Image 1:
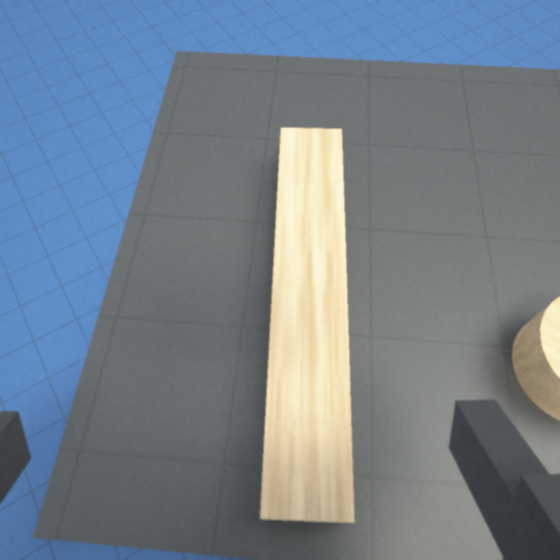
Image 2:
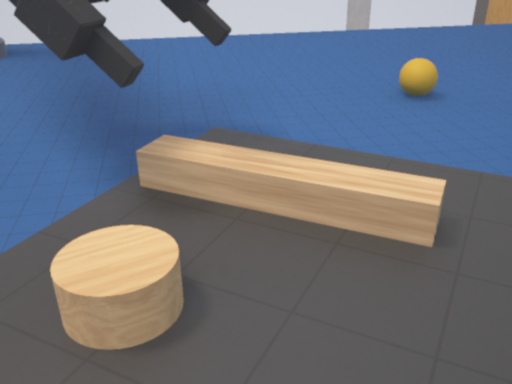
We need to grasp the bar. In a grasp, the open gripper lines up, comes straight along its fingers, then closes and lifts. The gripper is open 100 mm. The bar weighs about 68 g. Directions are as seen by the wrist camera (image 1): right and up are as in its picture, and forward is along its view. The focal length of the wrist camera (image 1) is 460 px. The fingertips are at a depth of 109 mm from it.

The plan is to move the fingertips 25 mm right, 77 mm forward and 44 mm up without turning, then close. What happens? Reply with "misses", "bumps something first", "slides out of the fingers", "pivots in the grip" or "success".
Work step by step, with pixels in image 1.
Open fingertips: [194, 261] and [441, 255]
Their height above the table: 26 mm
Way in: clear.
The fingers overlap it by 3 mm from their tips.
Width at the pads: 29 mm
Once gripped, the pads press on it about 5° from head-on.
Weight: about 68 g
Center of mass: [308, 294]
The pads can hold that.
Answer: success

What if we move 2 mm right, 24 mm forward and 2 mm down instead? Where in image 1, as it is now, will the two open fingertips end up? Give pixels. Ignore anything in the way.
[80, 409] and [425, 401]
